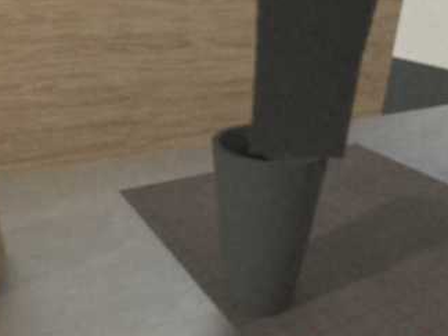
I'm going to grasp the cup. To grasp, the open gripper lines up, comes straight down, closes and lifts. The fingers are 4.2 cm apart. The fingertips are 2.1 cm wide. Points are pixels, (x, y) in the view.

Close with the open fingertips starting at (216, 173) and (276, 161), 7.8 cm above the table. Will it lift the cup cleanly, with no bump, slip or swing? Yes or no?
No
